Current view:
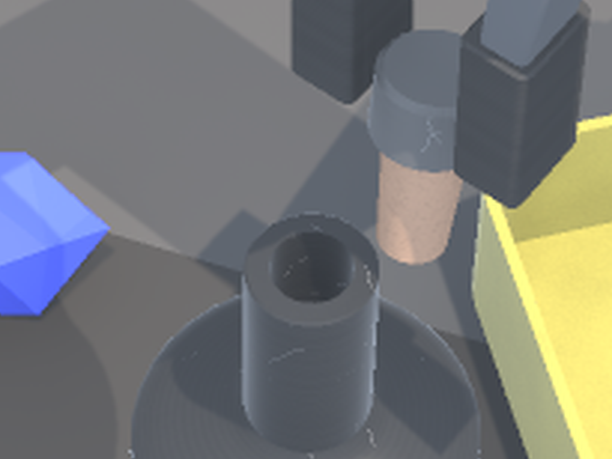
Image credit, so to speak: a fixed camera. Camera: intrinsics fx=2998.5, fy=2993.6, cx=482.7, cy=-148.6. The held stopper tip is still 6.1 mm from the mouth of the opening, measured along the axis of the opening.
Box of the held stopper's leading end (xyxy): [376, 209, 447, 263]
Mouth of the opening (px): (311, 267)

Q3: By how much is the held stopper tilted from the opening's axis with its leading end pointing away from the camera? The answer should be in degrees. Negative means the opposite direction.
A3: -6

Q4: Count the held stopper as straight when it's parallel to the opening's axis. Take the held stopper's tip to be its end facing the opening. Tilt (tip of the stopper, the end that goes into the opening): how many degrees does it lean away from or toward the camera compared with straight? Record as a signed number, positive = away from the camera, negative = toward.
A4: -6°
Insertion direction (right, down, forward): [-0.06, 0.67, 0.74]
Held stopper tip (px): (412, 236)
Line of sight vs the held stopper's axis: 42°
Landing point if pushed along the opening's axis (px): (410, 262)

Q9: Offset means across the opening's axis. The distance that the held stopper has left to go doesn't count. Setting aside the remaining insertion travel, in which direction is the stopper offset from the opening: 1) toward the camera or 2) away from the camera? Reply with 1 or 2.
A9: 2
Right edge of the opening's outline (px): (354, 269)
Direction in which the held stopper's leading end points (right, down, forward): [-0.12, 0.75, 0.65]

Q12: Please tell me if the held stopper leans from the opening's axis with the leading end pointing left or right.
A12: Left

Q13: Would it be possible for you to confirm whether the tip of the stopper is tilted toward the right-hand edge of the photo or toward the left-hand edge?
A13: It is tilted toward the left-hand edge.
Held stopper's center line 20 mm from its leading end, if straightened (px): (418, 148)
